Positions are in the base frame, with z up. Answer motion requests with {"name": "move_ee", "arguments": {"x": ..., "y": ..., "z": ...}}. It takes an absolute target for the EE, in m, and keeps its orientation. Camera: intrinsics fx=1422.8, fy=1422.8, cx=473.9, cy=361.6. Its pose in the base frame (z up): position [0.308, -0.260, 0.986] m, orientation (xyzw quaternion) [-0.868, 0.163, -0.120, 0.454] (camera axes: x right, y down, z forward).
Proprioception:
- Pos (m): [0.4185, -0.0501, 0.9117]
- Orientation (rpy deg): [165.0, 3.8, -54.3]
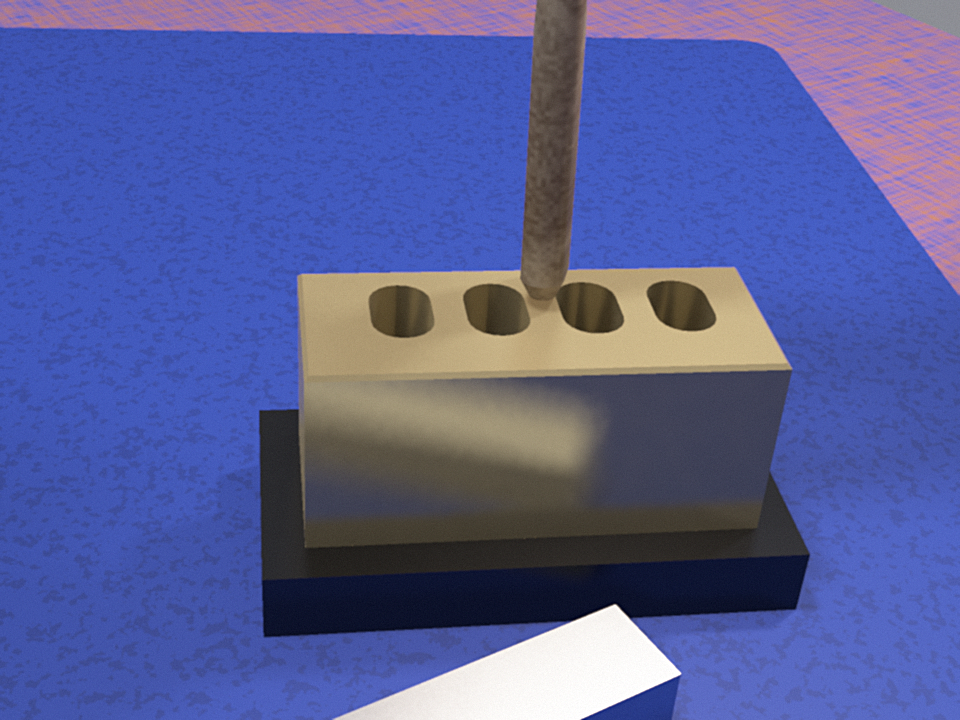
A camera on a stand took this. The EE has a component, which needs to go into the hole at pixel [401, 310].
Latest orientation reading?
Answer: [165.0, 3.8, -54.3]

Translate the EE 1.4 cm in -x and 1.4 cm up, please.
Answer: {"name": "move_ee", "arguments": {"x": 0.4045, "y": -0.0501, "z": 0.9257}}
